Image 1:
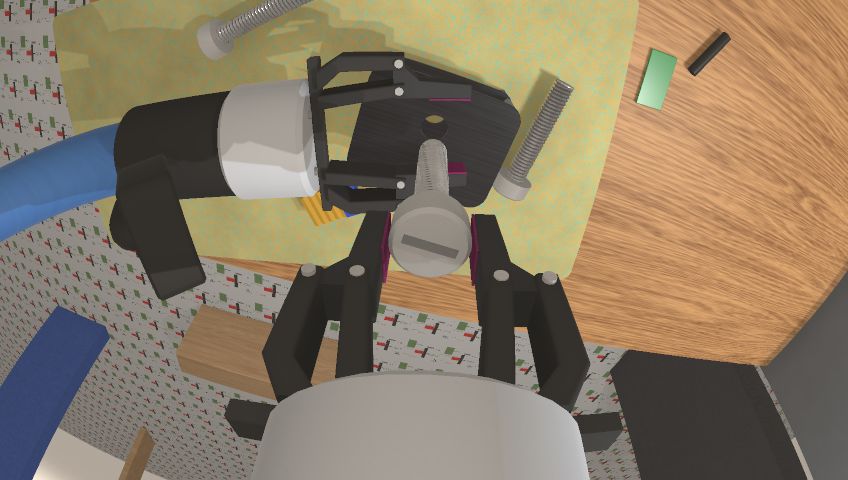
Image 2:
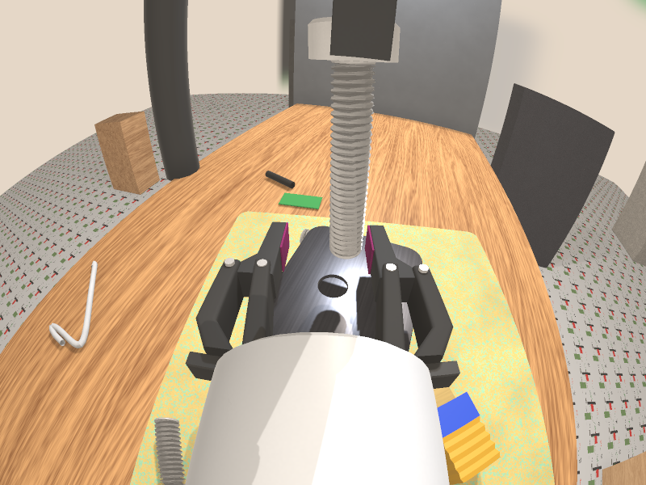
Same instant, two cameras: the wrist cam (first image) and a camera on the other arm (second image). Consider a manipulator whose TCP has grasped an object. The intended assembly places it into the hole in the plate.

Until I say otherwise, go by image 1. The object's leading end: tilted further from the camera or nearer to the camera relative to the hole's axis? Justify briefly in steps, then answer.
If it were straight, the object would be seen about 23° from end-on
It's seen about 20° from end-on
Its tail end leans 23 - 20 = 3° nearer to the camera, so its leading end points further from the camera
Answer: further
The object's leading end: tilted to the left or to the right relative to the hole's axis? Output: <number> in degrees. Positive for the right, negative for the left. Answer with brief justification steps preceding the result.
Leading end at (432, 151)
50 mm back along its center line: (431, 188)
If it were straight, that would be at (431, 193)
The difference has a component of 0.1 px to the right
At about 2.15 px/mm, that's 0.1 / 2.15 = 0.0 mm
Its tail end leans asin(0.0 / 50) = 0° that way
Answer: 0
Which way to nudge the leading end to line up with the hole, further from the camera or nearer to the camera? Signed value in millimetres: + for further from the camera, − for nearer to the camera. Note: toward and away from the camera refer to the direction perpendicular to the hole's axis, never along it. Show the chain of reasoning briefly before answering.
Image 1: leading end at (432, 151), hole at (434, 128)
Image 2: leading end at (345, 248), hole at (332, 285)
Let g be the gap along the axis, d the offset away from image 1's camera, and s the offset to the right in image 1
s ≈ -0.5 mm
In image 1 it looks 13.4 mm out along the axis: 0.34 g + 0.94 d = 13.4
In image 2 it looks 18.4 mm out along the axis: 0.65 g + 0.05 d + 0.76 s = 18.4
Solving: g = 28.6 mm, d = 3.9 mm
Answer: -3.9
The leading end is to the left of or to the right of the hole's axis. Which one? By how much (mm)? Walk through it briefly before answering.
Leading end at (432, 151), hole at (434, 128)
Gap along the axis ≈ 28.4 mm
Pushed straight in, it lands at (433, 134)
Its miss has a component of 0.8 px to the left
Scale that way ≈ 1.58 px/mm
Offset = 0.8 / 1.58 = 0.5 mm
Answer: left, 0.5 mm
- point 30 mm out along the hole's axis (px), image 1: (433, 145)
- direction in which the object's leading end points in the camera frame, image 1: [0.03, -0.54, 0.84]
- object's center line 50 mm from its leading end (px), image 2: (350, 151)
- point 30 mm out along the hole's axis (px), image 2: (337, 245)
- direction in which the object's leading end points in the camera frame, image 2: [0.01, 0.76, 0.65]
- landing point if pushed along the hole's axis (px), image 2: (340, 286)
